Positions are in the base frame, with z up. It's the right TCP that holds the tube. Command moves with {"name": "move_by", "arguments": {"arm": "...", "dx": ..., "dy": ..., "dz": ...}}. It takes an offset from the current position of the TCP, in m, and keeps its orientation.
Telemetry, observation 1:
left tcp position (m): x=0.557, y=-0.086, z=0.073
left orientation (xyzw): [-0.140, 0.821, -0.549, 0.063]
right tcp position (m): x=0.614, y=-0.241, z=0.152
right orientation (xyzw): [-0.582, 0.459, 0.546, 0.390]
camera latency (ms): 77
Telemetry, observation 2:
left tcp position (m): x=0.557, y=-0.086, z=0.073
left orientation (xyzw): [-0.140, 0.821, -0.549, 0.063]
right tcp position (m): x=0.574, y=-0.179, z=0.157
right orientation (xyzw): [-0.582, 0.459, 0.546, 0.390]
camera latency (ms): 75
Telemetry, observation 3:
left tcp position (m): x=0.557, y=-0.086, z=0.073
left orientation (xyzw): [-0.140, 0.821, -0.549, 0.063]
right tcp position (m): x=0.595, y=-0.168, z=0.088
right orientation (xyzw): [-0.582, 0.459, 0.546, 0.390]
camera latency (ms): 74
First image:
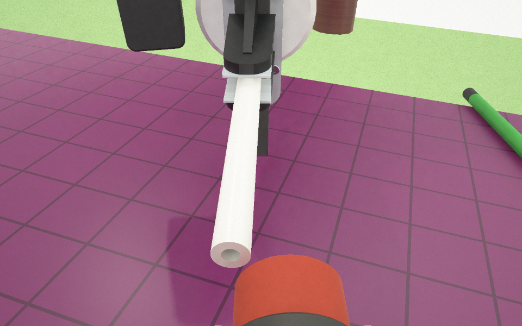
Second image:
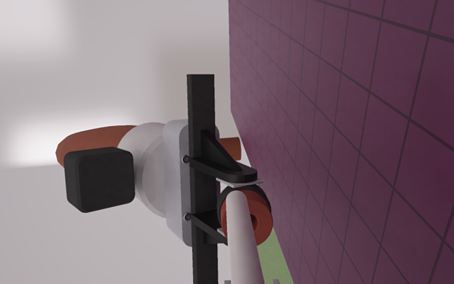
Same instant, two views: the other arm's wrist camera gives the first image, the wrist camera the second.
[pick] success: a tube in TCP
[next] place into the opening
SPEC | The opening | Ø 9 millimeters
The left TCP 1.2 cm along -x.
{"name": "move_by", "arguments": {"arm": "left", "dx": -0.012, "dy": 0.000, "dz": 0.000}}
